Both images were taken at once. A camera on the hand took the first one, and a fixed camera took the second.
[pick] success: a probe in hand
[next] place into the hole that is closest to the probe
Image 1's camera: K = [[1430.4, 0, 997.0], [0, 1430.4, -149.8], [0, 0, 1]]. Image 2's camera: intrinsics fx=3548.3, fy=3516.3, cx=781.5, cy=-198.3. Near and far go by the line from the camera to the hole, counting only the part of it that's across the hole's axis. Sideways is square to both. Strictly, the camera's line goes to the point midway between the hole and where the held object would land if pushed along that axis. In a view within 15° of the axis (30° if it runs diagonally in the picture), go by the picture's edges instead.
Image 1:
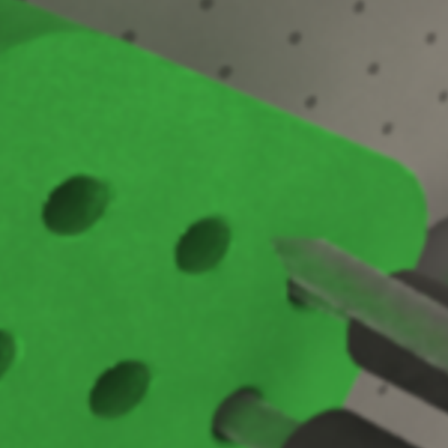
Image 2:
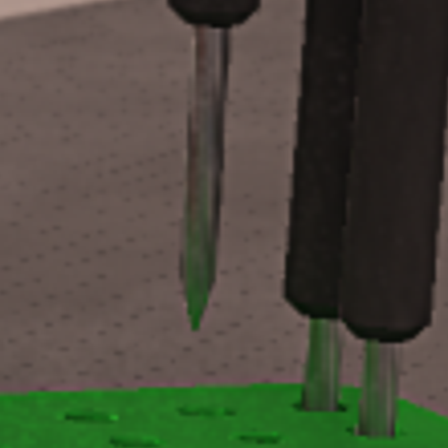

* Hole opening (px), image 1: [206, 247]
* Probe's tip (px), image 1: [272, 239]
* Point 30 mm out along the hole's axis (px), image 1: [402, 345]
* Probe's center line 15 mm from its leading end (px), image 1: [363, 291]
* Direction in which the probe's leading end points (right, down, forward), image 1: [-0.83, -0.17, 0.54]
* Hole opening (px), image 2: [206, 411]
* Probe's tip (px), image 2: [194, 330]
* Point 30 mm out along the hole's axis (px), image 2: [226, 152]
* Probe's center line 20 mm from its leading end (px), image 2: [204, 160]
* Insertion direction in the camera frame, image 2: [-0.08, 1.00, 0.01]
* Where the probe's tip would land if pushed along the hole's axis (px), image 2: [188, 405]
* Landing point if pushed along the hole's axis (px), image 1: [219, 213]

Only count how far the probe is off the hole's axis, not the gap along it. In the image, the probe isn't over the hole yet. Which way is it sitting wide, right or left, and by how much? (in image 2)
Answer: Left, 2.0 mm

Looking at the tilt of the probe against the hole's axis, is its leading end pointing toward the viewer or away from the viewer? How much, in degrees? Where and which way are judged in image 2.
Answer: 3 deg away

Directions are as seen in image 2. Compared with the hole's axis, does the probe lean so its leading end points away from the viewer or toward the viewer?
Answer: Away

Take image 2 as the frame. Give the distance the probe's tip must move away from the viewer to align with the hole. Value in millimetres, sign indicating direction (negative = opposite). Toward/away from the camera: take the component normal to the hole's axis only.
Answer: -2.7

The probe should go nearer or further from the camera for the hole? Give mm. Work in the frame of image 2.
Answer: Nearer, 2.7 mm.

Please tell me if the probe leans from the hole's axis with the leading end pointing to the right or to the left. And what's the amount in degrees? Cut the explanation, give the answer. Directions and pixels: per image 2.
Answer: 1 deg right
